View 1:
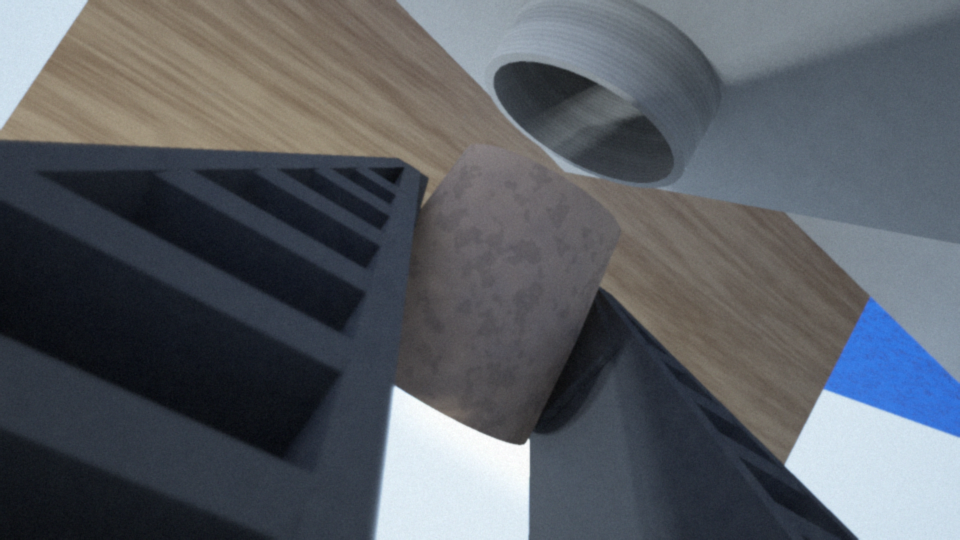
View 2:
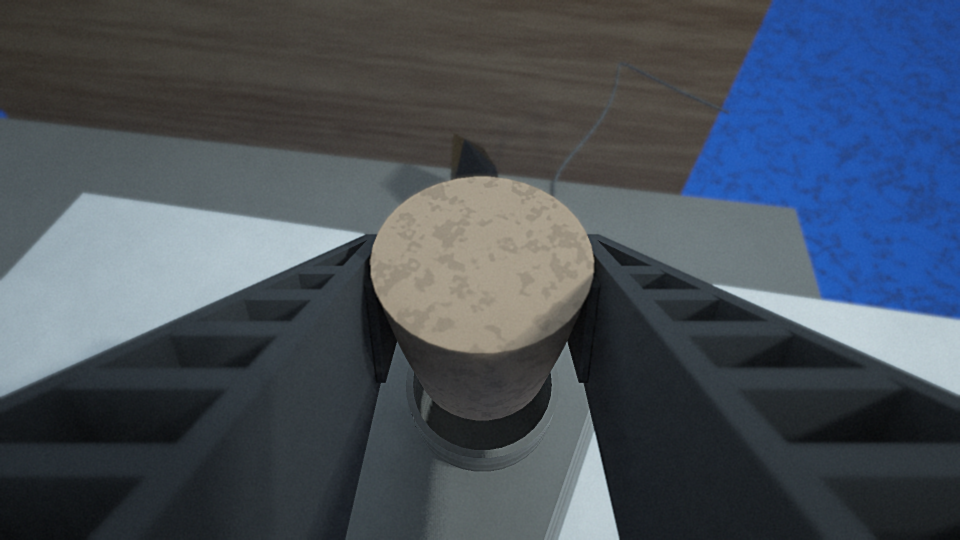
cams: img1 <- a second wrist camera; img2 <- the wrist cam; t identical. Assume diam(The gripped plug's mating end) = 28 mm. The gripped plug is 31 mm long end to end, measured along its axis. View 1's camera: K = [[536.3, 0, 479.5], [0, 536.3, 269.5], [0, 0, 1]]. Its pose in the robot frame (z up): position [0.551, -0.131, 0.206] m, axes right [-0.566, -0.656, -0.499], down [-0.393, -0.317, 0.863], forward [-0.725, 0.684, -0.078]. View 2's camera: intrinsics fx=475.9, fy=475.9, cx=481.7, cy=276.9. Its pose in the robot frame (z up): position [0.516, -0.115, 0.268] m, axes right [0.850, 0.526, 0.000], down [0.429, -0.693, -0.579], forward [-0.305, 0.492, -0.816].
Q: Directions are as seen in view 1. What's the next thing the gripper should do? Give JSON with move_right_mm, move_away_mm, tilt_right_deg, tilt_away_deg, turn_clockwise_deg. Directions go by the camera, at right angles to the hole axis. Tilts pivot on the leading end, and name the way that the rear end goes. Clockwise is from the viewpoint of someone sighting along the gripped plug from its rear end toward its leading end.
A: {"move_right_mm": 0.0, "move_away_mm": 0.0, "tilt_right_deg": 0, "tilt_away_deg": 0, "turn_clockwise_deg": 0}
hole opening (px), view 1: (579, 128)
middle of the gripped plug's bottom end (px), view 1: (541, 194)
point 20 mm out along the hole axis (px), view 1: (510, 248)
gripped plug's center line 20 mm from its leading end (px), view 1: (470, 317)
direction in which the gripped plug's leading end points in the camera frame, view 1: [0.50, -0.86, 0.08]
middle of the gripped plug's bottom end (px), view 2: (482, 355)
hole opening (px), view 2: (482, 379)
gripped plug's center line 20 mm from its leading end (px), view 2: (482, 296)
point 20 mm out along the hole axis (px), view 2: (482, 332)
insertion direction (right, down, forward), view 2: [0.00, 0.58, 0.82]
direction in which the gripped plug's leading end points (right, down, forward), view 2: [0.00, 0.58, 0.81]
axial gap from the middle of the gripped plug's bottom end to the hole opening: 11.1 mm
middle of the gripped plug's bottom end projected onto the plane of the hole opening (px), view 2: (482, 379)
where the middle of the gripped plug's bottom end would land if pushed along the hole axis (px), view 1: (579, 128)
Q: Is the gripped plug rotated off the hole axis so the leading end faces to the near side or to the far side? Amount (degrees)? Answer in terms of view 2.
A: 0°
